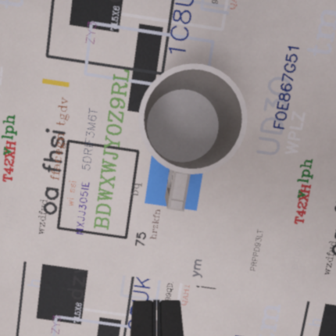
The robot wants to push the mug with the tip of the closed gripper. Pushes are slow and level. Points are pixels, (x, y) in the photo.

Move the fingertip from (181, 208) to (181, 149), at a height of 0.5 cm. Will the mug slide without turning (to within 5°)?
Yes.
